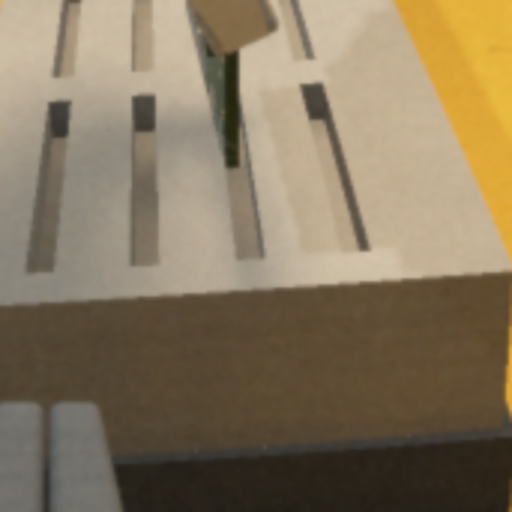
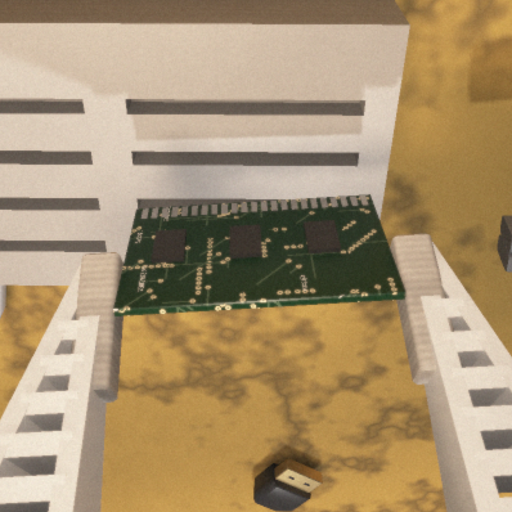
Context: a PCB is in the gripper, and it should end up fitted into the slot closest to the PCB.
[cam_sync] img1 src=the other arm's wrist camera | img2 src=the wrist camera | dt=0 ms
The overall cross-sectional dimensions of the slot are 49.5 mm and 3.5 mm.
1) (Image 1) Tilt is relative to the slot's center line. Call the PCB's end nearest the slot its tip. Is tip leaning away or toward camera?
away
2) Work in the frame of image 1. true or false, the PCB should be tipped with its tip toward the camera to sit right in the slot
true
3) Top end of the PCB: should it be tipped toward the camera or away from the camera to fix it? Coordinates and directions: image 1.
away
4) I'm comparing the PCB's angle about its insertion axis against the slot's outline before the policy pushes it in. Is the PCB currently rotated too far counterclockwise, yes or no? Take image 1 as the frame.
Yes.
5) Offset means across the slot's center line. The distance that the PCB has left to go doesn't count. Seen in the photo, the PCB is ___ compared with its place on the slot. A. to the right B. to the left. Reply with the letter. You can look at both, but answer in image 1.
B
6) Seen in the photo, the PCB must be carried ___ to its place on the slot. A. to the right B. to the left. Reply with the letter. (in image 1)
A
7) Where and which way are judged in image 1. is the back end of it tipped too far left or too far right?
right
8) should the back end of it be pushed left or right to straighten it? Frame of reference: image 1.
left
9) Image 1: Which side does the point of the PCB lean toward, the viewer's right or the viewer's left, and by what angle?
The viewer's left, 2°
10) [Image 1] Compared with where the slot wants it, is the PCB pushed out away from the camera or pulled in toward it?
Pulled in
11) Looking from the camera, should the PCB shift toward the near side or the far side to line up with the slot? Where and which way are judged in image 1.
Far side
